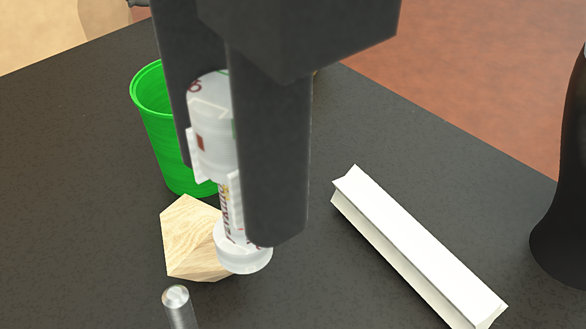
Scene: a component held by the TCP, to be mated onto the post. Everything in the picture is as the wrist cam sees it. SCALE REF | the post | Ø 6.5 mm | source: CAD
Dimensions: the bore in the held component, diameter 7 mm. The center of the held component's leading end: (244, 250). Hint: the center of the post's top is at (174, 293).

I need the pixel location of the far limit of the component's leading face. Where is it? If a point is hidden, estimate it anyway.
(239, 229)

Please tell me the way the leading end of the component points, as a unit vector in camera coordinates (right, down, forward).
[0.00, 0.71, 0.70]

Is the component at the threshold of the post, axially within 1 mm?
Yes

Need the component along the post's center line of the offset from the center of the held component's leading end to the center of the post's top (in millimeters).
0.1 mm

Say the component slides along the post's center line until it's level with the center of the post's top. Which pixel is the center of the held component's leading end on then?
(244, 251)

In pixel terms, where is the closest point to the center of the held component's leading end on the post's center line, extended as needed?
(174, 292)

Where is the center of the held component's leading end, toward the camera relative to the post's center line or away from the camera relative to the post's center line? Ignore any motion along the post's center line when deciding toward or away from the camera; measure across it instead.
Away

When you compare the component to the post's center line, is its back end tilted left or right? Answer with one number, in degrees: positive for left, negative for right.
0
